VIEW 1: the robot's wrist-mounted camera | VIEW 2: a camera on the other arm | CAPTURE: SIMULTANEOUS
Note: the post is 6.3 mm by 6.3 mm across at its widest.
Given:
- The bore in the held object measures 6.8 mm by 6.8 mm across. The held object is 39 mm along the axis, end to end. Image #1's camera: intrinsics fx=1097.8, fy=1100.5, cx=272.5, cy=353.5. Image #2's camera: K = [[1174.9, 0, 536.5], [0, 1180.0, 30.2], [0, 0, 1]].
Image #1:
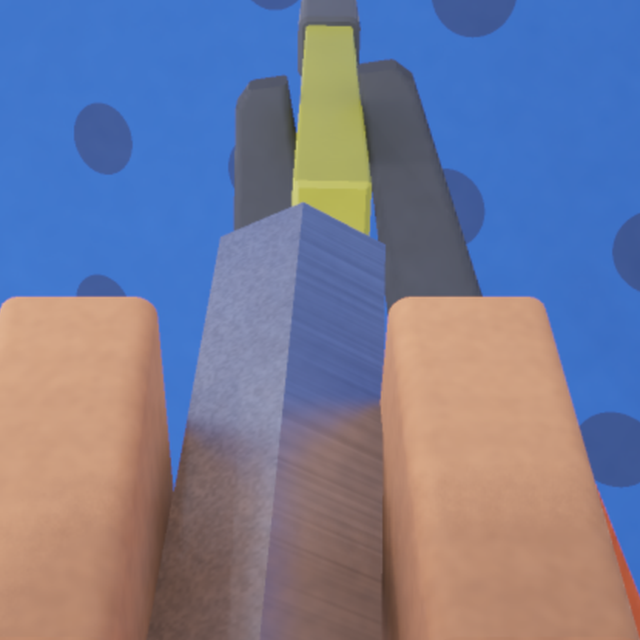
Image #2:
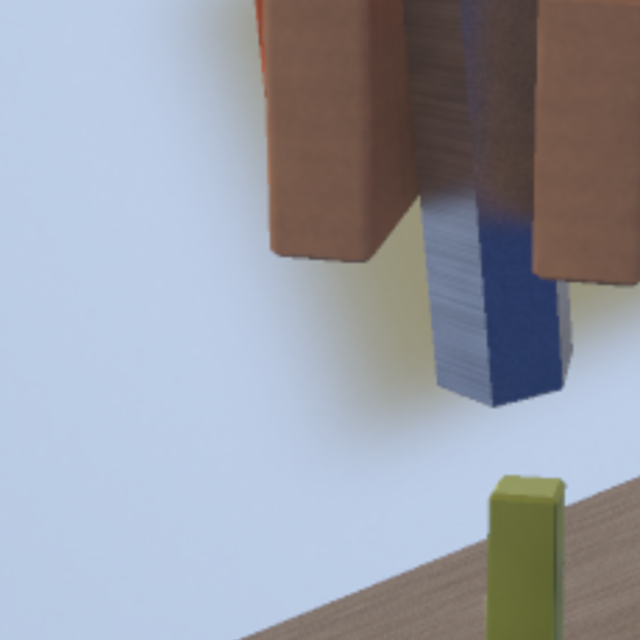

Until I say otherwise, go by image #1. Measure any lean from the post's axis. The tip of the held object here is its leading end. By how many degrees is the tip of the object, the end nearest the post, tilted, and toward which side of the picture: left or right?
2° to the right

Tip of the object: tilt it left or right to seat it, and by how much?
Left by 2°

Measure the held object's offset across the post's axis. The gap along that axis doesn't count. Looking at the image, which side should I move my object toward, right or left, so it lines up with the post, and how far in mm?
Right, 2 mm

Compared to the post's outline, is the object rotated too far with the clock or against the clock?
with

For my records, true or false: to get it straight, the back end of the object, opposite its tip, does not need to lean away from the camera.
True
